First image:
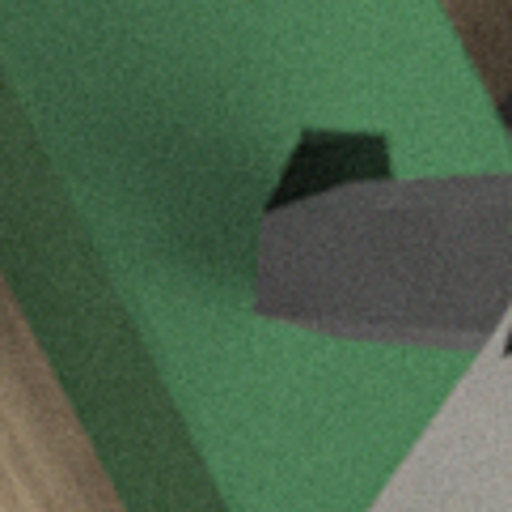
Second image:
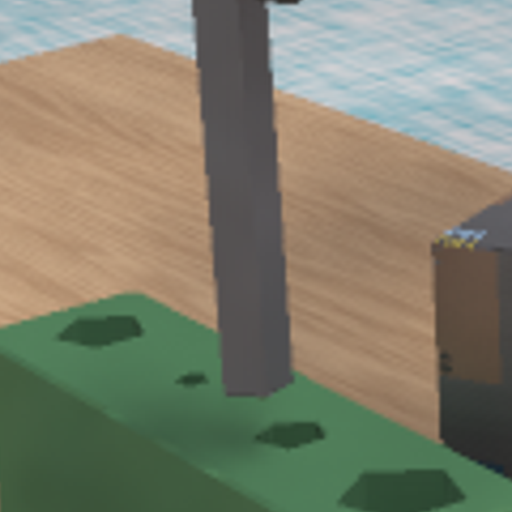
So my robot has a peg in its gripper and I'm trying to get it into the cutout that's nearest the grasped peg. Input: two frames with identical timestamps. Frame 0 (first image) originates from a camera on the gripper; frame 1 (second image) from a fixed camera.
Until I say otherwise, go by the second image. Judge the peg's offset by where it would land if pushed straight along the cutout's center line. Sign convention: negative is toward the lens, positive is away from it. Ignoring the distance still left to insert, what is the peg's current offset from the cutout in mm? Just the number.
-4.9
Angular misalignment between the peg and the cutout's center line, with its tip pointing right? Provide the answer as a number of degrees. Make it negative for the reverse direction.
0
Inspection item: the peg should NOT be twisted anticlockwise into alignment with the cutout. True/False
True
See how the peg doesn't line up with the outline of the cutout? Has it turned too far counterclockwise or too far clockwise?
counterclockwise
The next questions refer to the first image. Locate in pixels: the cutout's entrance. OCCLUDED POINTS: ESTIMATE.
(337, 192)
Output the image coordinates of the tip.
(319, 260)
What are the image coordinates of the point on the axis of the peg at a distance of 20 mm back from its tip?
(428, 262)
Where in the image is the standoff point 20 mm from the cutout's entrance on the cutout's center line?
(439, 187)
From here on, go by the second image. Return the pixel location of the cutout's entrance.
(291, 433)
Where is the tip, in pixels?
(255, 386)
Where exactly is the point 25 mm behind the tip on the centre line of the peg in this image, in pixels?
(243, 230)
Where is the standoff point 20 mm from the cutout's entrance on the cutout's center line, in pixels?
(283, 312)
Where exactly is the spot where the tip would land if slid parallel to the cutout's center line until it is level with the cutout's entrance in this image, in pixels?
(260, 447)
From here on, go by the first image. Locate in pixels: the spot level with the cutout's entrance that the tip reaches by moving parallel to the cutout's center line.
(272, 259)
